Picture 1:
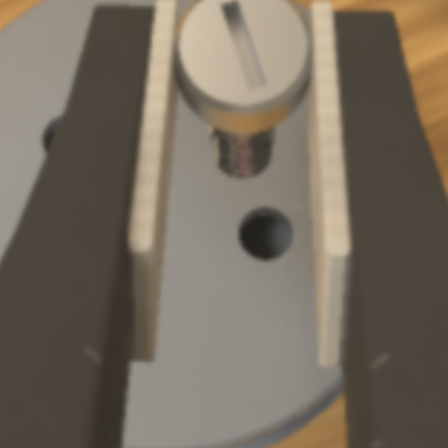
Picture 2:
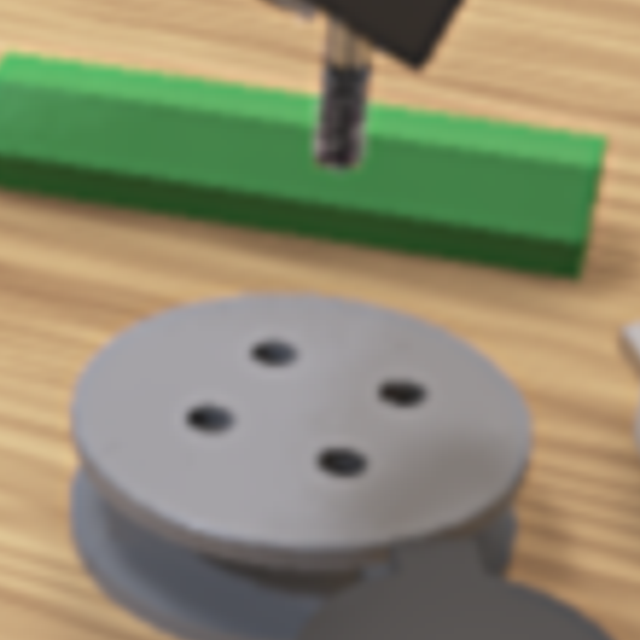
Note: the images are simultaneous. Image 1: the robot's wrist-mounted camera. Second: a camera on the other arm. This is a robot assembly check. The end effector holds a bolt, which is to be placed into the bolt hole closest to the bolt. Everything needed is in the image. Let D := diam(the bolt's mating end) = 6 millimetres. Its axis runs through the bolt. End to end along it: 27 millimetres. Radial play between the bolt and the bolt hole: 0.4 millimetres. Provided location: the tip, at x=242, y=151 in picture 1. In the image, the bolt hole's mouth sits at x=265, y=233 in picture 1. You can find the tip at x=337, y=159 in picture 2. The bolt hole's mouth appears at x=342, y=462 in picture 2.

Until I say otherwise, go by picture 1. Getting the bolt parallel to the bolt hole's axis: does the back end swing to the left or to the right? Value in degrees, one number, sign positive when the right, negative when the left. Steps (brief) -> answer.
Tip at x=242, y=151
20 mm back along its center line: x=243, y=77
If it were straight, that would be at x=243, y=78
The difference has a component of 0.6 px to the left
At about 11.86 px/mm, that's 0.6 / 11.86 = 0.1 mm
Its back end leans asin(0.1 / 20) = 0° that way
Answer: 0

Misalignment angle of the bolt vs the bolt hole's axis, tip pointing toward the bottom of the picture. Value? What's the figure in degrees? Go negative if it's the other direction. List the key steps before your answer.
Tip at x=242, y=151
20 mm back along its center line: x=243, y=77
If it were straight, that would be at x=243, y=78
The difference has a component of 1.2 px toward the top of the picture
At about 11.12 px/mm, that's 1.2 / 11.12 = 0.1 mm
Its back end leans asin(0.1 / 20) = 0° that way
Answer: 0

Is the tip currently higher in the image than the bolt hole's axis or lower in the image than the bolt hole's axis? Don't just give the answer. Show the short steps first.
Tip at x=242, y=151, bolt hole at x=265, y=233
Gap along the axis ≈ 43.1 mm
Pushed straight in, it lands at x=240, y=259
Its miss has a component of 26.1 px toward the bottom of the picture
Scale that way ≈ 8.01 px/mm
Offset = 26.1 / 8.01 = 3.3 mm
Answer: lower

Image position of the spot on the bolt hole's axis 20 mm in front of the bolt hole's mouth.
x=269, y=187

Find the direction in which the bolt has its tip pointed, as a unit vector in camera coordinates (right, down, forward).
[0.00, 0.37, 0.93]

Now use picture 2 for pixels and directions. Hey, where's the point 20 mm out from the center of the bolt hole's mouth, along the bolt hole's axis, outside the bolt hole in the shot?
x=356, y=329

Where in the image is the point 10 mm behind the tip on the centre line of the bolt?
x=345, y=80

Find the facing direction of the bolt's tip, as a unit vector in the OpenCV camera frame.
[-0.01, 0.78, 0.62]

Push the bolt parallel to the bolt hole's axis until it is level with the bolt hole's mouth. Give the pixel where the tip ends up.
x=307, y=461
